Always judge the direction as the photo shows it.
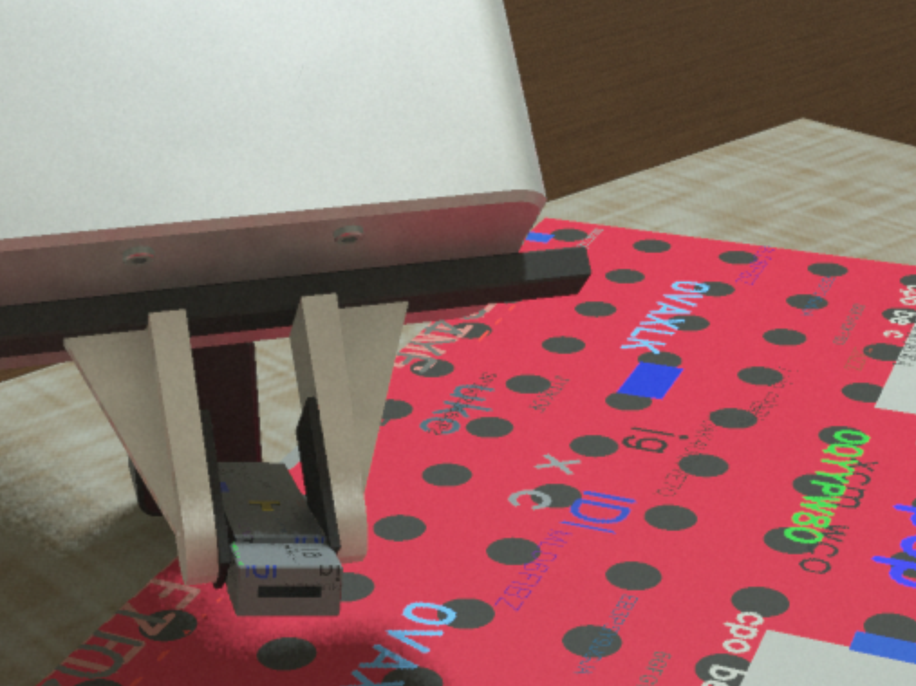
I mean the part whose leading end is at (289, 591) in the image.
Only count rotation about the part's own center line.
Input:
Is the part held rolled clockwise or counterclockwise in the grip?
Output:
clockwise
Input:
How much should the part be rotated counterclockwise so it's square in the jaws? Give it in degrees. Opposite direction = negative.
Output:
8.1
